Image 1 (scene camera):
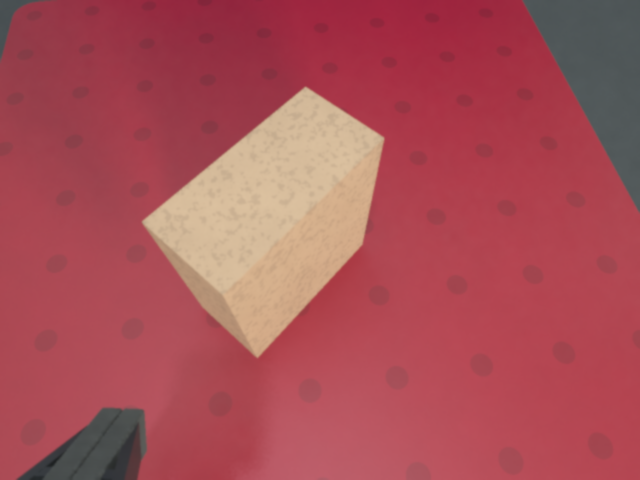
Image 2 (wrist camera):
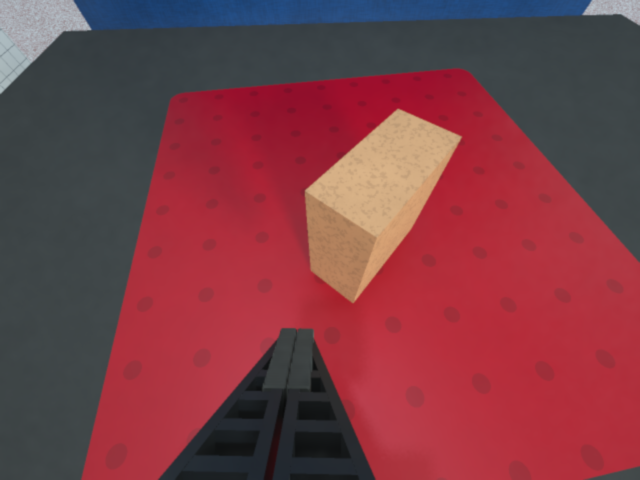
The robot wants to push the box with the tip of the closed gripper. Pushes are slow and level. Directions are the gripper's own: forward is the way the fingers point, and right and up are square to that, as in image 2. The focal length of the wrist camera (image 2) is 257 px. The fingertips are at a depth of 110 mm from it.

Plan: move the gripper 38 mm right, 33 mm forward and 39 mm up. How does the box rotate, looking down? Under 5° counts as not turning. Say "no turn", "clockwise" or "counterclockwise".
counterclockwise

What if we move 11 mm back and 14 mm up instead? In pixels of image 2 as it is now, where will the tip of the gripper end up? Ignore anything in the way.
(294, 326)

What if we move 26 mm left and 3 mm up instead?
(235, 338)
